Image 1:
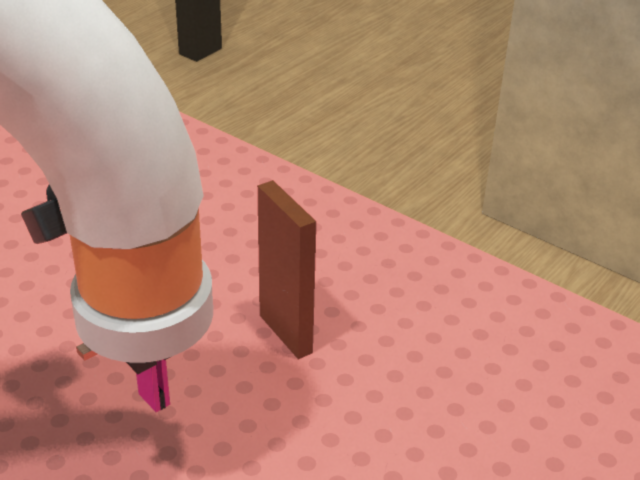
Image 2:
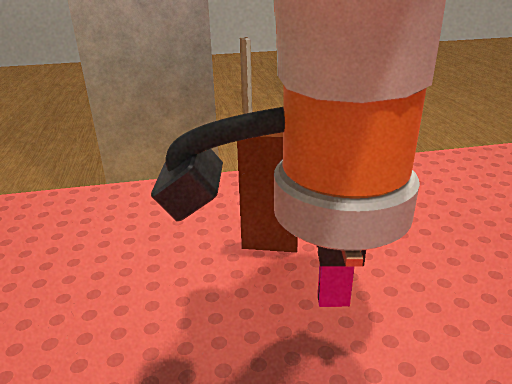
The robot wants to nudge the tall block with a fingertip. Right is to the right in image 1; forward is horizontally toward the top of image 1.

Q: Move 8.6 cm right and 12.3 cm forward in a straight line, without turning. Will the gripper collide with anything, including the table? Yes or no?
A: Yes
